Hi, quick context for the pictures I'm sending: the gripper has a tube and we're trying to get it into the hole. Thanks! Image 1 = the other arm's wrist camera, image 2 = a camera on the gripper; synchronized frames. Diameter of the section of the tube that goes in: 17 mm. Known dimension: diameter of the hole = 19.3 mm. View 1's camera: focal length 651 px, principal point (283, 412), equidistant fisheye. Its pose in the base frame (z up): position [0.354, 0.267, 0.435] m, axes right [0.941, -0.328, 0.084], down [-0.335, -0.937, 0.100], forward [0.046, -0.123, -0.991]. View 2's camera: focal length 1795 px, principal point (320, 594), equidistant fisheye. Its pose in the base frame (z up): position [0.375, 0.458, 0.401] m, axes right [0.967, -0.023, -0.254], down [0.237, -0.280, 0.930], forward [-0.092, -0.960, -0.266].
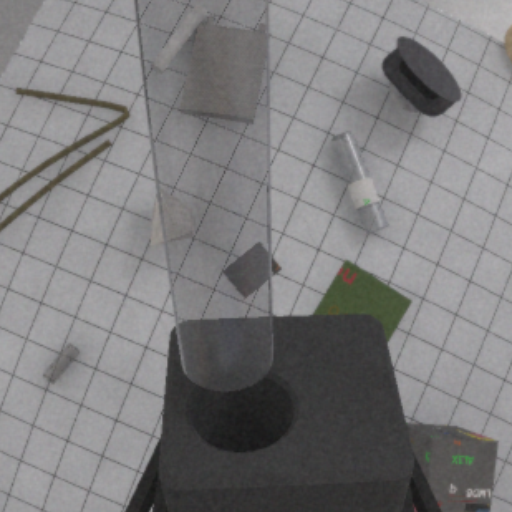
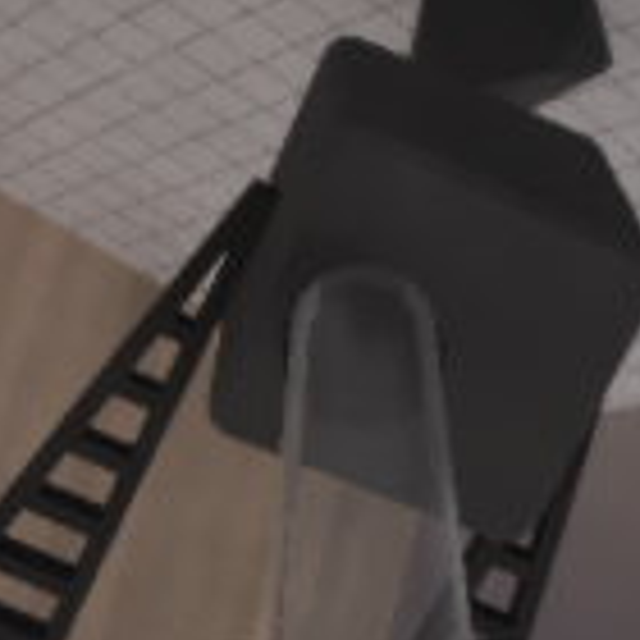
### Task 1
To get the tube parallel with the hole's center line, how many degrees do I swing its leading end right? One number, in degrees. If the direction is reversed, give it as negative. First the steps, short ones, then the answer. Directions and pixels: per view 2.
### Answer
Leading end at (362, 329)
50 mm back along its center line: (366, 520)
If it were straight, that would be at (369, 519)
The difference has a component of 2.8 px left
At about 10.67 px/mm, that's 2.8 / 10.67 = 0.3 mm
Its rear end leans asin(0.3 / 50) = 0° that way
Answer: 0
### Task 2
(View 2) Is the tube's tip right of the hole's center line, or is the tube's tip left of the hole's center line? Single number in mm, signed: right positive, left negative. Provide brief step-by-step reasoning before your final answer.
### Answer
Leading end at (362, 329), hole at (360, 359)
Gap along the axis ≈ 6.3 mm
Pushed straight in, it lands at (362, 310)
Its miss has a component of 3.4 px right
Scale that way ≈ 8.15 px/mm
Offset = 3.4 / 8.15 = 0.4 mm
Answer: 0.4
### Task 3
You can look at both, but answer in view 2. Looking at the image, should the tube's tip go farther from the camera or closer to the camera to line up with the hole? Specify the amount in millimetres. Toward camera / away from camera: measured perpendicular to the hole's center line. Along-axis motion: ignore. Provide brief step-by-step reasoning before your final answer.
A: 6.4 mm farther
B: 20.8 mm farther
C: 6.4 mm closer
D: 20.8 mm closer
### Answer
View 2: leading end at (362, 329), hole at (360, 359)
View 1: leading end at (227, 361), hole at (242, 407)
Let g be the gap along the axis, d the offset away from view 2's camera, and s the offset to the right in view 2
s ≈ 0.4 mm
In view 2 it looks -3.6 mm out along the axis: 0.37 g + 0.93 d = -3.6
In view 1 it looks 8.7 mm out along the axis: 0.66 g - 0.69 d + 0.3 s = 8.7
Solving: g = 6.3 mm, d = -6.4 mm
Answer: A
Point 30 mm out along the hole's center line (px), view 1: (234, 279)
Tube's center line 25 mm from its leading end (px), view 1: (218, 251)
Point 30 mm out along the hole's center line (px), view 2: (363, 462)
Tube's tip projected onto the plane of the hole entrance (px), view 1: (229, 384)
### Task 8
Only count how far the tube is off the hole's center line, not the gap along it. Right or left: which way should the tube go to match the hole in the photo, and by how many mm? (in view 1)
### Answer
Right, 2.1 mm
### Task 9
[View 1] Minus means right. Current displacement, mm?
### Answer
2.1 mm
